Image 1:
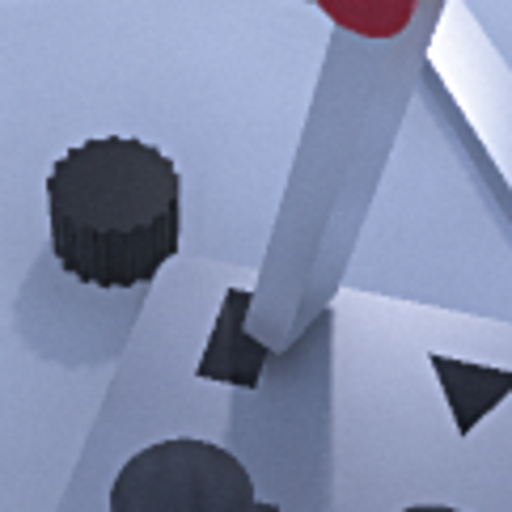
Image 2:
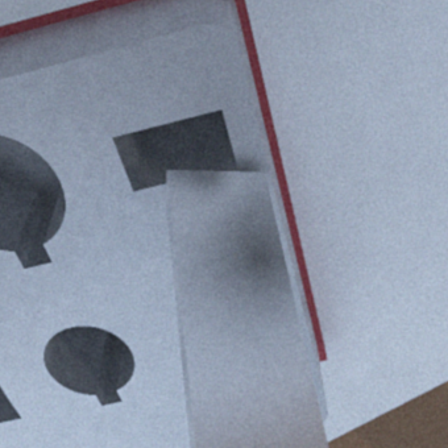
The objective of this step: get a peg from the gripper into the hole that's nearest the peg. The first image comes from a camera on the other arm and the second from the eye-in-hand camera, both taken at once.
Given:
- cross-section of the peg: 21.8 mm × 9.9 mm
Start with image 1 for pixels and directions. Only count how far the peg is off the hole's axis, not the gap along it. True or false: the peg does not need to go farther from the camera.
True
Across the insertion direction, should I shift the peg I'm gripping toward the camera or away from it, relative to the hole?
I should shift it toward the camera.
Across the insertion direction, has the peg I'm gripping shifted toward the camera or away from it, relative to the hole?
It has shifted away from the camera.
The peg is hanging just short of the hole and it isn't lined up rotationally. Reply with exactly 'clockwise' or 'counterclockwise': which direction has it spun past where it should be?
clockwise
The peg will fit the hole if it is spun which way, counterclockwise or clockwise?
counterclockwise
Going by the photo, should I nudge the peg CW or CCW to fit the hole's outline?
Nudge it 19° CCW.
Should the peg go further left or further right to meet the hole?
left
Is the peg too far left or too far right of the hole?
right
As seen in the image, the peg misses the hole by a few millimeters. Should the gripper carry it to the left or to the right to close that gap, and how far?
To the left, 10.2 mm
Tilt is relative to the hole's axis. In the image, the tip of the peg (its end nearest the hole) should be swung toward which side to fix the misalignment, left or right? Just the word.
right
